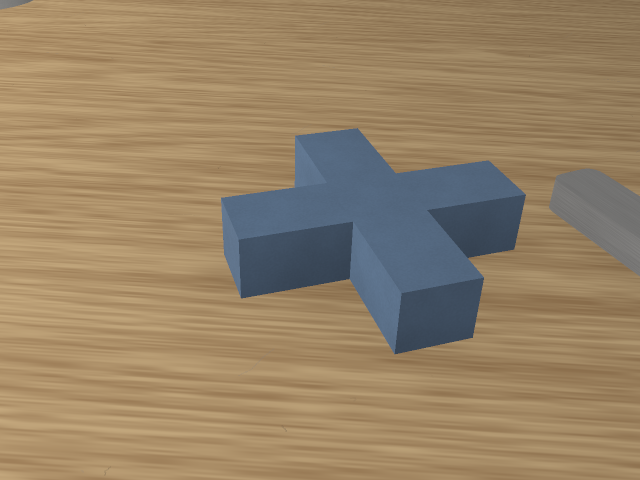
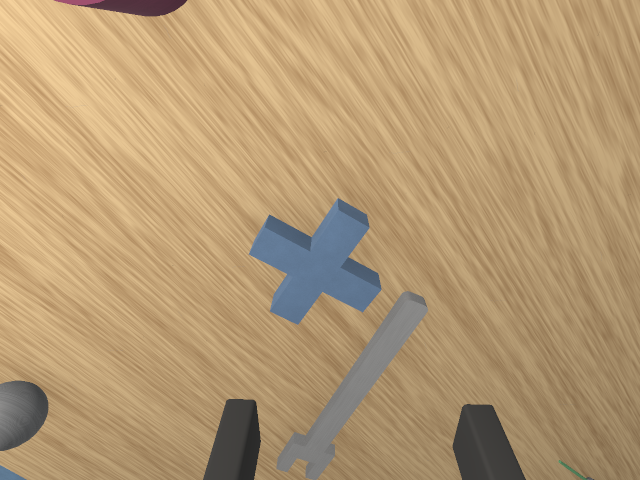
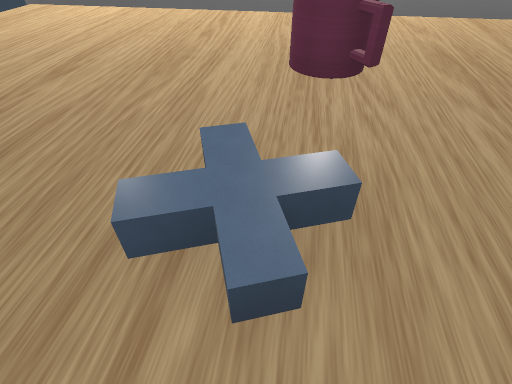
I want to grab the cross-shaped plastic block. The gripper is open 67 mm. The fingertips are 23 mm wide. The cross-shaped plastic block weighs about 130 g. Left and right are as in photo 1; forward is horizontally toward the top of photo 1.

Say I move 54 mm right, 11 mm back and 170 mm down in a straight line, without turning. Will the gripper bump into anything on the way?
No.
